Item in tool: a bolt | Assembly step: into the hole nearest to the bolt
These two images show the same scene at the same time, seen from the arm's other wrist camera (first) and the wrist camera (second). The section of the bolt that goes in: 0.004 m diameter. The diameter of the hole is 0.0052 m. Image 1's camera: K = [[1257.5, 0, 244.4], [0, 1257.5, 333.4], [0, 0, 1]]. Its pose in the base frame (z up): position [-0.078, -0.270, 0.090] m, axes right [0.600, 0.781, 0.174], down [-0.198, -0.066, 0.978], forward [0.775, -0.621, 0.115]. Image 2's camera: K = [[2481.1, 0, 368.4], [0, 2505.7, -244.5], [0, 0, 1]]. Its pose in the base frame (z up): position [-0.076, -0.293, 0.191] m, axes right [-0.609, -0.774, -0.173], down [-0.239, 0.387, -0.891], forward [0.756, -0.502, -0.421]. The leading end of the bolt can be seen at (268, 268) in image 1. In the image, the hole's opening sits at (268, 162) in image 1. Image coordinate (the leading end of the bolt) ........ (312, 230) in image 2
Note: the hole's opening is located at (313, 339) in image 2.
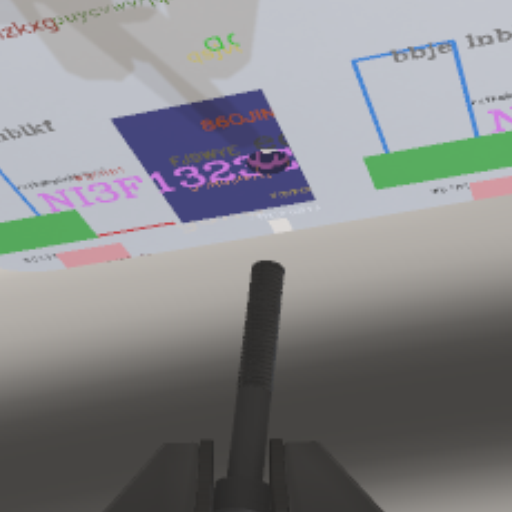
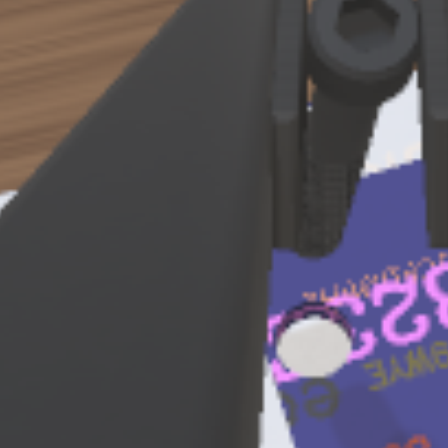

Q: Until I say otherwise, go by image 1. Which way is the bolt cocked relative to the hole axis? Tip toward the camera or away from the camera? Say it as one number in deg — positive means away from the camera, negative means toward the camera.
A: 1

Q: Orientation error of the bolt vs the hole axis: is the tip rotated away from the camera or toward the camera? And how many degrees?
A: away, 1 degree

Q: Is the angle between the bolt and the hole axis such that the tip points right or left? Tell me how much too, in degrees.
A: right, 7 degrees

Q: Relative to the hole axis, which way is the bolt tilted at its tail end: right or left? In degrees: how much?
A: left, 7 degrees

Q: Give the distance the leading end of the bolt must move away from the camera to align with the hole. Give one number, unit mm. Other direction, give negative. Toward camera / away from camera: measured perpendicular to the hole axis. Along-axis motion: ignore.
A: -2.5

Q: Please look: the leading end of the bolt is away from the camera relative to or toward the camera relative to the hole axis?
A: away
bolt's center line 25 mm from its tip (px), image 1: (245, 470)
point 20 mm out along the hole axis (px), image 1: (271, 313)
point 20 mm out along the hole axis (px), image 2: (306, 226)
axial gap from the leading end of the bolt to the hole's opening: 12.9 mm
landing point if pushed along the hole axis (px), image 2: (316, 302)
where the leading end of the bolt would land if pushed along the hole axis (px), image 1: (266, 174)

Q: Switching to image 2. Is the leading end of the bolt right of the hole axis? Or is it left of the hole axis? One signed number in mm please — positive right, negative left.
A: 0.3
